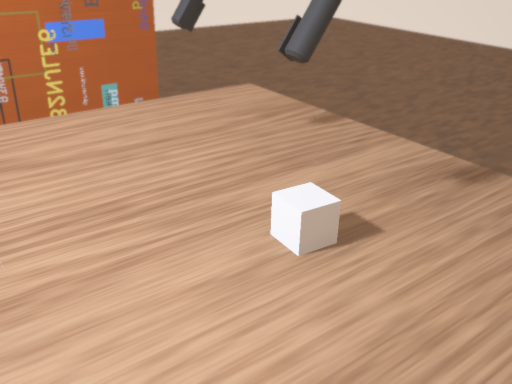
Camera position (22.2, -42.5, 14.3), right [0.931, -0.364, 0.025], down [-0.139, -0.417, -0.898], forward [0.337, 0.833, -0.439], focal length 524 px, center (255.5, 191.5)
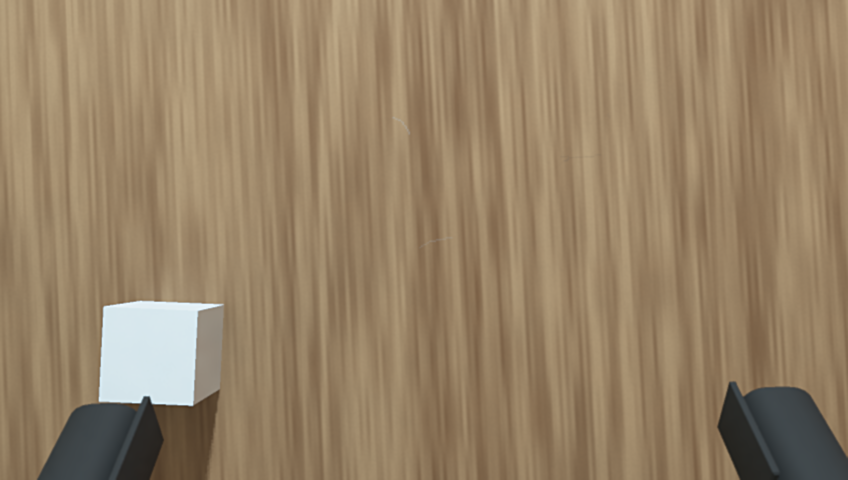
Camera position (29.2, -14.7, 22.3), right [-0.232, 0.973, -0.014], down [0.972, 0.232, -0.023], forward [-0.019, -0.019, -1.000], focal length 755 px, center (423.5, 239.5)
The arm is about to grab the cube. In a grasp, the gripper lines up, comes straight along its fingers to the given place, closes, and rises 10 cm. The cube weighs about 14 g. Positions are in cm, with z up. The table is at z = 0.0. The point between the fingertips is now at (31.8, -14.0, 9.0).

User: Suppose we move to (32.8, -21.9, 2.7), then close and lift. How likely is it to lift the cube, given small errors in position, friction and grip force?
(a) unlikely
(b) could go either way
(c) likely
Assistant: b
